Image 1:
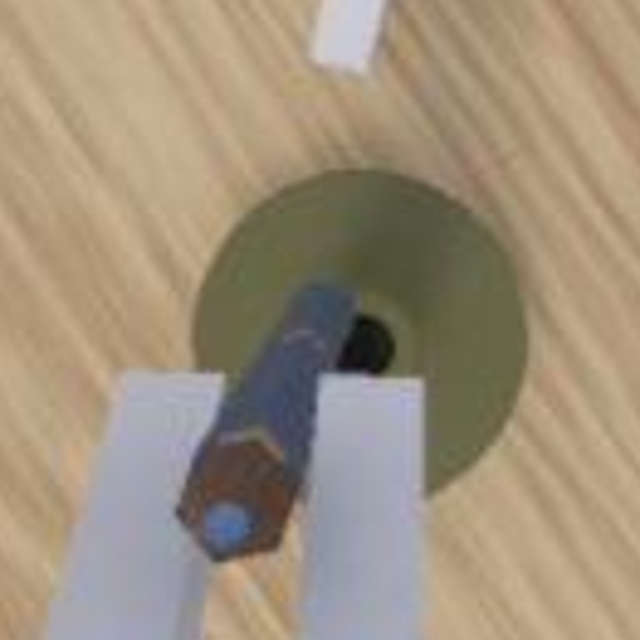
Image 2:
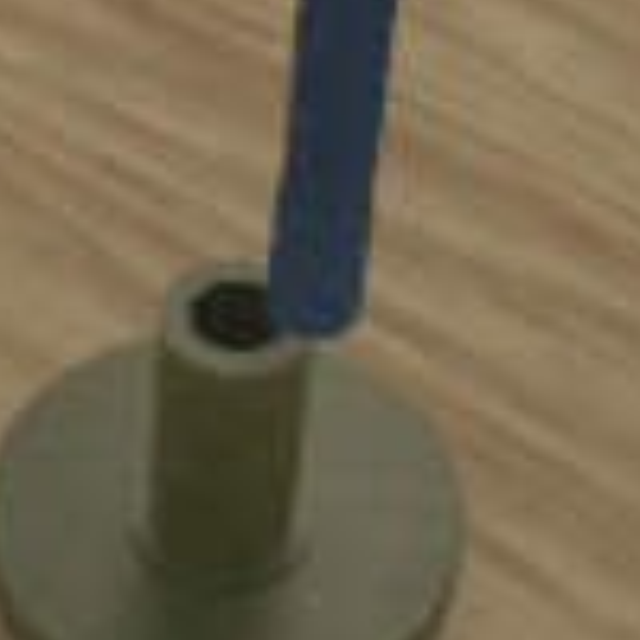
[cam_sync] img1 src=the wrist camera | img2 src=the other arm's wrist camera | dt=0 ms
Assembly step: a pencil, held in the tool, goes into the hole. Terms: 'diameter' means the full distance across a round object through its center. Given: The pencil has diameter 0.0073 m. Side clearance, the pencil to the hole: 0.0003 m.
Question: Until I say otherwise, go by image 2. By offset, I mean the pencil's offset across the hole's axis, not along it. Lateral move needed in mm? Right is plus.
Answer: -6 mm
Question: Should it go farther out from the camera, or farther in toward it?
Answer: Farther out from the camera, 3 mm.
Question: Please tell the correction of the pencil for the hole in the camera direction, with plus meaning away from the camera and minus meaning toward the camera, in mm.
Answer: +3 mm
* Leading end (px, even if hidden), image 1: [323, 309]
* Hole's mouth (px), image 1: [361, 348]
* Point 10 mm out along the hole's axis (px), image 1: [359, 357]
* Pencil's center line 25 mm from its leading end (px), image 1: [313, 331]
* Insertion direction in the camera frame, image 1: [0.00, 0.14, 0.99]
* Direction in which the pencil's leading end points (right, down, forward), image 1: [0.00, 0.14, 0.99]
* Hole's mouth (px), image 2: [237, 315]
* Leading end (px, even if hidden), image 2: [312, 314]
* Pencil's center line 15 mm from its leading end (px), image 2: [328, 168]
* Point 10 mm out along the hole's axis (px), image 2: [244, 223]
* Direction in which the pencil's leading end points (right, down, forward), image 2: [0.01, 0.71, 0.70]
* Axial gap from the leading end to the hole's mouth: 4 mm
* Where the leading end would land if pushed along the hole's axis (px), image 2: [308, 347]
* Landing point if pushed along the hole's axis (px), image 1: [324, 307]
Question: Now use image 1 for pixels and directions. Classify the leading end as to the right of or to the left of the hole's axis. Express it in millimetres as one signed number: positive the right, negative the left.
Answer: -4
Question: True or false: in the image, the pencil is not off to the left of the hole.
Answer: False
